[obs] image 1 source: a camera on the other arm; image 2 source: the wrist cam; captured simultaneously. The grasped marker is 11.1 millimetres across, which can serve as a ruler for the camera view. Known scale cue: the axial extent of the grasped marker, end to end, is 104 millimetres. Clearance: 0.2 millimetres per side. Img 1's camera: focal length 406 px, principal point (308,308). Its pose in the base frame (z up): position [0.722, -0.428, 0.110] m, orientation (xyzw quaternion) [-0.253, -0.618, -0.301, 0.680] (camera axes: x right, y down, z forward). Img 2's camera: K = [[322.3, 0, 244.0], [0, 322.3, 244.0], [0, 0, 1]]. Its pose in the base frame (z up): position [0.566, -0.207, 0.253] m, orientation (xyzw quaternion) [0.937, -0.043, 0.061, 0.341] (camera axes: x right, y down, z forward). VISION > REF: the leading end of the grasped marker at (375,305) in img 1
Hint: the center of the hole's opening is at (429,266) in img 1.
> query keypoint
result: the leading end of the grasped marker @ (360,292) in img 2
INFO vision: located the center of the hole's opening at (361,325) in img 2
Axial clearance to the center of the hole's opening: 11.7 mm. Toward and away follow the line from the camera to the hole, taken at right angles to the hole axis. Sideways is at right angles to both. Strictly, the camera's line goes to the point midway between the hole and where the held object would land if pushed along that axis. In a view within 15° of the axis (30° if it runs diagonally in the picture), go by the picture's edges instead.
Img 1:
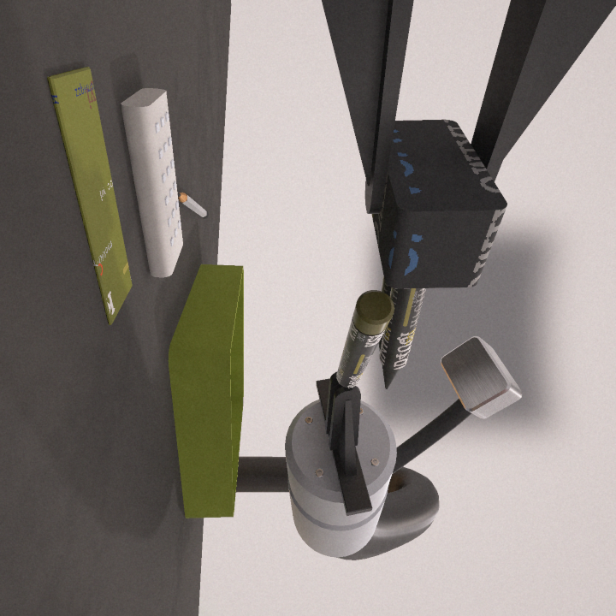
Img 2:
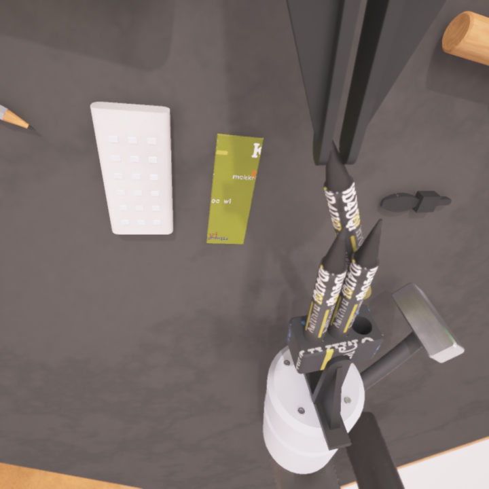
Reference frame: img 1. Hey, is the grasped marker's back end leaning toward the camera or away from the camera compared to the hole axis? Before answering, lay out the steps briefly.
Leading end at (375,305)
50 mm back along its center line: (355,356)
If it were straight, that would be at (362,397)
The difference has a component of 34.5 px away from the camera
At about 2.15 px/mm, that's 34.5 / 2.15 = 16.0 mm
Its back end leans asin(16.0 / 50) = 19° that way, so its leading end points toward the camera
=> away

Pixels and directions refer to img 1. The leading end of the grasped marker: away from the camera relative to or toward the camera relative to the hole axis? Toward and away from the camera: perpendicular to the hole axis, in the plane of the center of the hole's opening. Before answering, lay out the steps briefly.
Img 1: leading end at (375,305), hole at (429,266)
Img 2: leading end at (360,292), hole at (361,325)
Let g be the gap along the axis, d the offset away from img 1's camera, and s the offset to the right in img 1
s ≈ -12.4 mm
In img 1 it looks 14.0 mm out along the axis: 0.78 g - 0.63 d - 0.04 s = 14.0
In img 2 it looks -7.8 mm across the axis (right is positive): -0.46 d + 0.89 s = -7.8
Solving: g = 11.6 mm, d = -7.0 mm
=> toward

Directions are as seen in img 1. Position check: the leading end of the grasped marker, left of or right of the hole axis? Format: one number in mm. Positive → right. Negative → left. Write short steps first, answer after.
Leading end at (375,305), hole at (429,266)
Gap along the axis ≈ 11.7 mm
Pushed straight in, it lands at (380,275)
Its miss has a component of 47.1 px left
Scale that way ≈ 3.81 px/mm
Offset = 47.1 / 3.81 = 12.4 mm
=> -12.4
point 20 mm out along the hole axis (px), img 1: (416,316)
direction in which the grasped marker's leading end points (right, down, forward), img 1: [0.01, -0.40, -0.92]
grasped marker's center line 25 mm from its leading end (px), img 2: (355,267)
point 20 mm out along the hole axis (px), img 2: (371,305)
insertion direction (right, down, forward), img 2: [0.02, 0.68, 0.73]
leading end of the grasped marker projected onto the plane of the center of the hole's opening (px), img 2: (356,303)

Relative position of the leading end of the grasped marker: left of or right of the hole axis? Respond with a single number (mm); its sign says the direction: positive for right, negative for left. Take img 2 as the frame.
-7.4

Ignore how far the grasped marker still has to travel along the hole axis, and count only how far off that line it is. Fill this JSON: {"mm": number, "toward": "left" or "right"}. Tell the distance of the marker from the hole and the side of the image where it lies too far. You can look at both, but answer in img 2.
{"mm": 7.4, "toward": "left"}

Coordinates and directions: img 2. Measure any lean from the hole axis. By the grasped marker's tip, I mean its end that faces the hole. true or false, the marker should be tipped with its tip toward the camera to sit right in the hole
true
